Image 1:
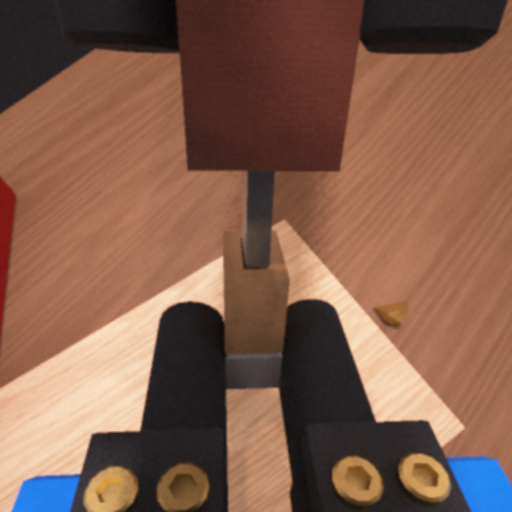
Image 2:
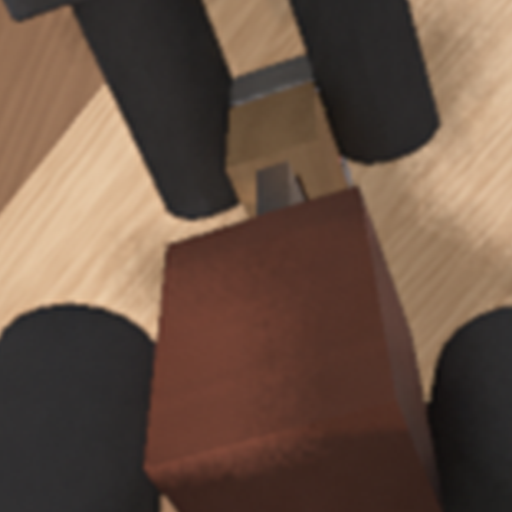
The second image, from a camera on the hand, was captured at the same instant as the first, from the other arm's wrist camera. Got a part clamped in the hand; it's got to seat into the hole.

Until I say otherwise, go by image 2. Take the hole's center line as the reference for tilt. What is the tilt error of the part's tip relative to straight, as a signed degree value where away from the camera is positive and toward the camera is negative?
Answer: -4°
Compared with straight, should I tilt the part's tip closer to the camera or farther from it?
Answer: Farther from the camera.
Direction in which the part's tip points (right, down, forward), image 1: [-0.02, 0.84, 0.54]
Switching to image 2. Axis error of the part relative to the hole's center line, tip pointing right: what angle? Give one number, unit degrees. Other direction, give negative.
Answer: -1
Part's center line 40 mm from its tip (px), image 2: (310, 507)
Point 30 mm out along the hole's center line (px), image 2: (309, 405)
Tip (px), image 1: (254, 253)
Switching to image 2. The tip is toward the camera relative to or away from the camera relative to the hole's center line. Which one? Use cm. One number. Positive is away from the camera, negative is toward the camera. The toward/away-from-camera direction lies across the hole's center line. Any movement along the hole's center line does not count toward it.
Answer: -0.33
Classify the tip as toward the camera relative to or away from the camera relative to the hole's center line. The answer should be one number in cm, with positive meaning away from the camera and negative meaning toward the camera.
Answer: -0.33
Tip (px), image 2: (289, 205)
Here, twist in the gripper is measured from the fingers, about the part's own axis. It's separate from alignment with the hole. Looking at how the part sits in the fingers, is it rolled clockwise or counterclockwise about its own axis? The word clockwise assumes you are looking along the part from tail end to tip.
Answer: Counterclockwise
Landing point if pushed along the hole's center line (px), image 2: (289, 197)
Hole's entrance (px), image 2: (299, 223)
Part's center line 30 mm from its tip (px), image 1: (262, 12)
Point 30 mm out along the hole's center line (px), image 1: (259, 30)
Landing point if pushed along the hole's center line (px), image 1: (254, 262)
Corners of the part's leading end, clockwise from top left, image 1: (242, 240), (261, 240), (268, 267), (246, 267)
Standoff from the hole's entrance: 0.17 cm
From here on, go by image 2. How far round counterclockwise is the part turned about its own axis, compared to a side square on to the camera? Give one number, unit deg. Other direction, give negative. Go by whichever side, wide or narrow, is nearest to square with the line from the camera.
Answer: +16
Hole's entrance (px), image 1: (252, 252)
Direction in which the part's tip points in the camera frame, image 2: [-0.08, -0.68, 0.72]
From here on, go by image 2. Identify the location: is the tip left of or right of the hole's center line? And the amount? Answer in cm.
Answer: Left, 0.10 cm
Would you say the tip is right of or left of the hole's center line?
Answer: Left
